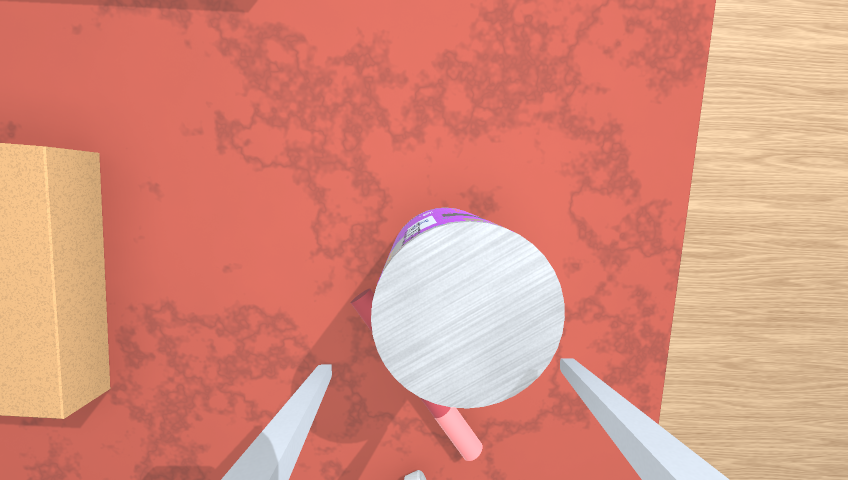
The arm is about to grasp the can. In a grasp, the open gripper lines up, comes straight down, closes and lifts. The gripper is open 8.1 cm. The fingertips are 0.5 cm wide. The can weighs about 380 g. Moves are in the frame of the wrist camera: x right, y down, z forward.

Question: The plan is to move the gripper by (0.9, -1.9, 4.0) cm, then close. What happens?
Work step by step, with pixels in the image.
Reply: Open fingertips: (372, 298) and (546, 294)
Their height above the table: 8.0 cm
Way in: clear.
The fingers overlap it by 3.0 cm from their tips.
Width at the pads: 7.3 cm
Once gripped, the pads press on it head-on.
Weight: about 380 g
Center of mass: (453, 281), 0.2 cm horizontally from the middle of where it's gripped
The pads can hold that.
Answer: It's held firmly, and lifts cleanly.
